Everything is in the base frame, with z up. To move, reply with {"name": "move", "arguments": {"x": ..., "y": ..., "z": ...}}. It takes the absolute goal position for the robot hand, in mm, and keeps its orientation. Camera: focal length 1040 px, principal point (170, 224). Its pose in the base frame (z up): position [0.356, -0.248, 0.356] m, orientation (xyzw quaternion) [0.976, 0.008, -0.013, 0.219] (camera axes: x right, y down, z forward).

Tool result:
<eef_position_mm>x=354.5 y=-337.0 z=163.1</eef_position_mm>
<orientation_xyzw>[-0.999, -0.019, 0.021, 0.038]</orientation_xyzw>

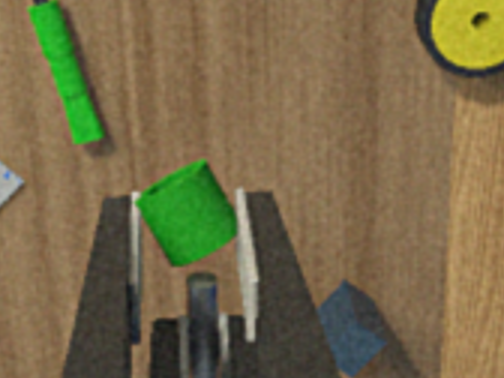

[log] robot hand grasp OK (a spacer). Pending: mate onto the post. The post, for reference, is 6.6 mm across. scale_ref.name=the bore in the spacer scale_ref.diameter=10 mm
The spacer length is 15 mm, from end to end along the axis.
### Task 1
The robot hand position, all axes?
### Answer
x=354.5 y=-337.0 z=163.1

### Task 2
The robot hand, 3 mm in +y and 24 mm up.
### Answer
{"name": "move", "arguments": {"x": 354.5, "y": -334.0, "z": 187.1}}
